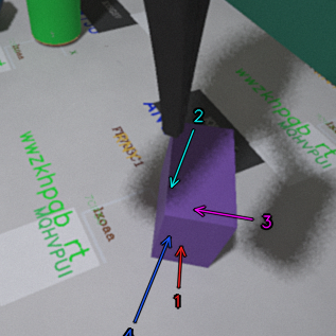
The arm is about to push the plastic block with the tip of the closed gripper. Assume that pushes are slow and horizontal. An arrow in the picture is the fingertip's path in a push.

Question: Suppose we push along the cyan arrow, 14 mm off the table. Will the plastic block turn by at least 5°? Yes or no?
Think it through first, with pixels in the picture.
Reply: The push goes from (193, 129) to (171, 186).
In the picture, it goes mostly down.
The center of mass is at (191, 195). Projected to the push's height, it's at (186, 206).
The push's line passes left of the center of mass.
Pushing down, left of the center of mass, turns it counterclockwise.
Answer: Yes
